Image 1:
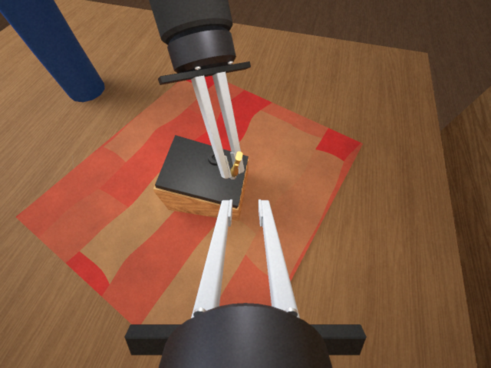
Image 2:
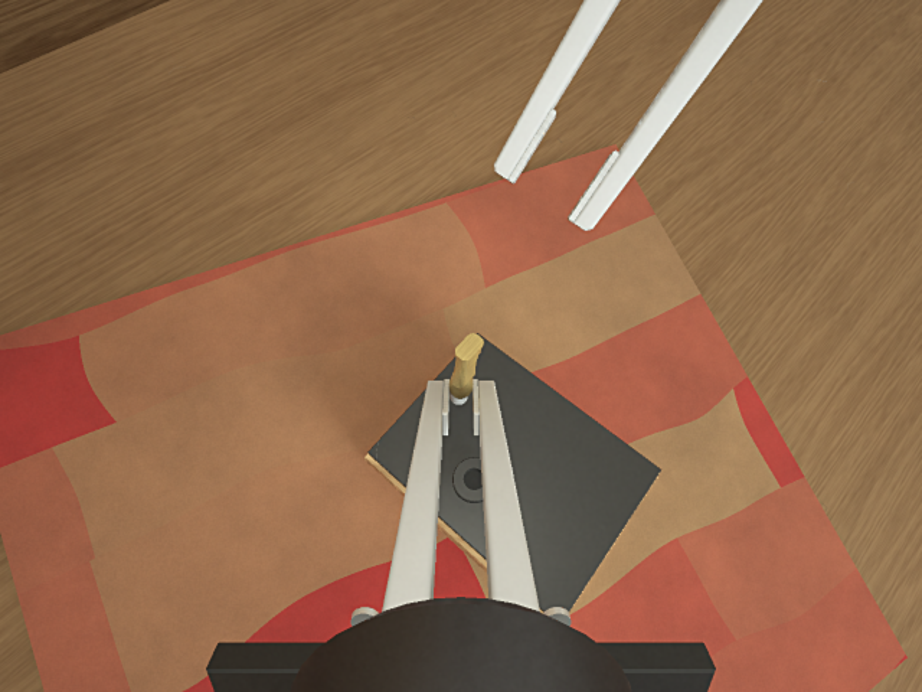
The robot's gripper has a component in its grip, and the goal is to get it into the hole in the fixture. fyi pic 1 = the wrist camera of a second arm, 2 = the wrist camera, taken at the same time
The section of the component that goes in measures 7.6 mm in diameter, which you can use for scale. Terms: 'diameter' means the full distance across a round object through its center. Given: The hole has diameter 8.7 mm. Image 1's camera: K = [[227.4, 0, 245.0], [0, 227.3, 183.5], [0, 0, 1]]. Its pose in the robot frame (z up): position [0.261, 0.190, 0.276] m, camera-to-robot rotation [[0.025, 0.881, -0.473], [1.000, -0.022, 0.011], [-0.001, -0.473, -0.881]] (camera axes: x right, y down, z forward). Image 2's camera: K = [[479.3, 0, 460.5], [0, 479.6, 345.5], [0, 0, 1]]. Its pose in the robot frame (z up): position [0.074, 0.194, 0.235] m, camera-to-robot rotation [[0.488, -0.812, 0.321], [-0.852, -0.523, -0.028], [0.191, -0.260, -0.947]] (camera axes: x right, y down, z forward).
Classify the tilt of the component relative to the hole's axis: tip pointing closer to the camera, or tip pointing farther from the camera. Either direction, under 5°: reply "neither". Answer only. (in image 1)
neither
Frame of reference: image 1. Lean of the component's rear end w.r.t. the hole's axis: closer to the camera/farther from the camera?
Closer
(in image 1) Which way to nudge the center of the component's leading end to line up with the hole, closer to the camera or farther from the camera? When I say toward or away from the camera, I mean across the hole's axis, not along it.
Farther
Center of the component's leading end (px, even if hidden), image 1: (232,177)
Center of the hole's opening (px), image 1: (215,157)
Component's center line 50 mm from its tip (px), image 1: (239,156)
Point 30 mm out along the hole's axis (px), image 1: (218,143)
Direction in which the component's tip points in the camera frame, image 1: [-0.18, 0.39, 0.90]
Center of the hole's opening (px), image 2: (474,478)
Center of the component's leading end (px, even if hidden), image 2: (458,396)
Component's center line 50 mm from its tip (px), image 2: (469,348)
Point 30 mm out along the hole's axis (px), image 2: (476,464)
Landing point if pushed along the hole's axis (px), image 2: (458,398)
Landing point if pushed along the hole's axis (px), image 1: (232,177)
